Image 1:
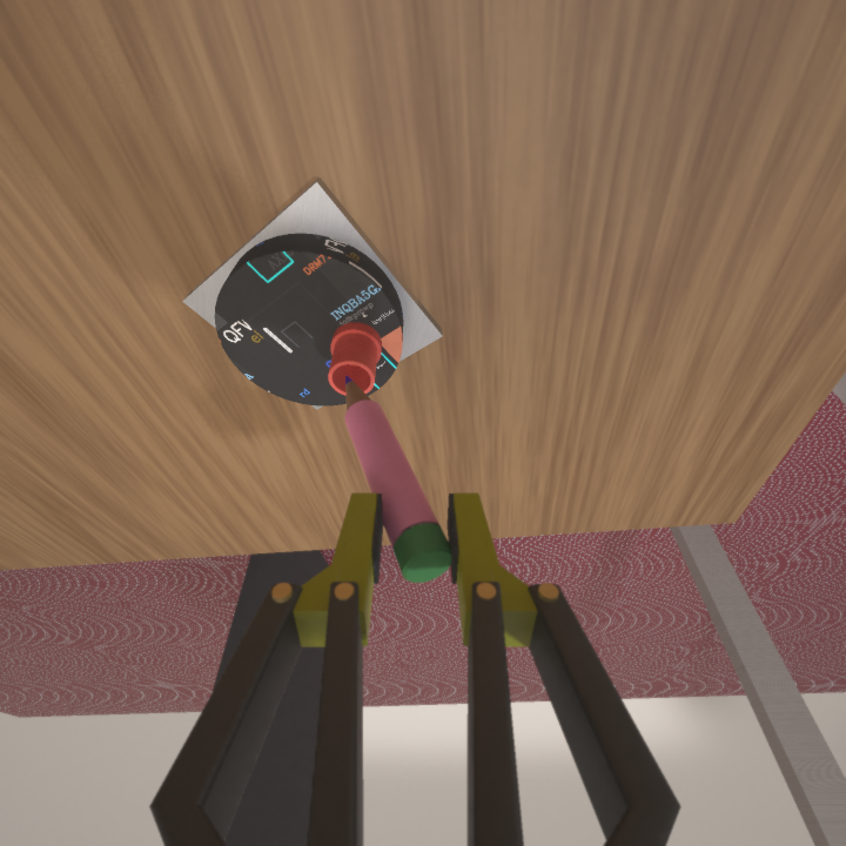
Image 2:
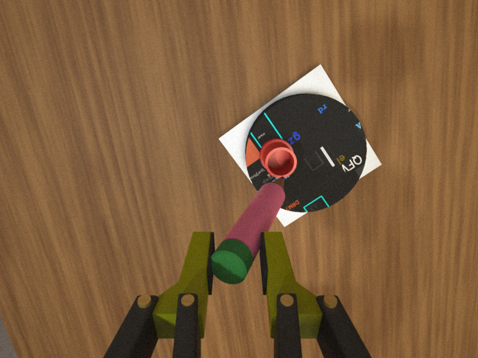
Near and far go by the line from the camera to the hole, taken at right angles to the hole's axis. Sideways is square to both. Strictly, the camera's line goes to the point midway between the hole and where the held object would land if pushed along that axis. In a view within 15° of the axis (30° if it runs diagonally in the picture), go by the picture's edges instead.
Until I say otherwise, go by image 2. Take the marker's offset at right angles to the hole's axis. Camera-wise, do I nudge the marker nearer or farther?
nearer
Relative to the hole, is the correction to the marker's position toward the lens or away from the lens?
Toward the lens
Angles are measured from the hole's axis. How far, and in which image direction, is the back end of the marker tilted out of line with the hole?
20° to the left
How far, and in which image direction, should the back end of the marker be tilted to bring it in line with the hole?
20° to the right
